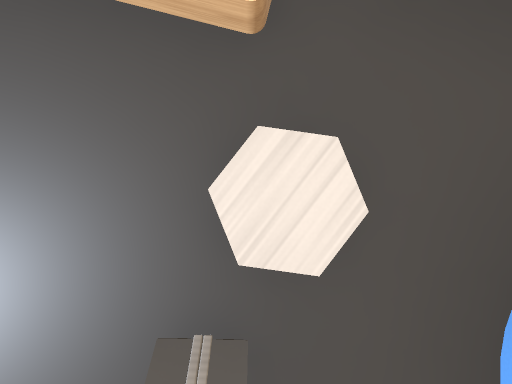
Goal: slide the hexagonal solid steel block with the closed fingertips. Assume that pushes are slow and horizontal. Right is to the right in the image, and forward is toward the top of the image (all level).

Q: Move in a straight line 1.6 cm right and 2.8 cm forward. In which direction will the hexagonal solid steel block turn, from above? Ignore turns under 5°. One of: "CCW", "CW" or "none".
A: none
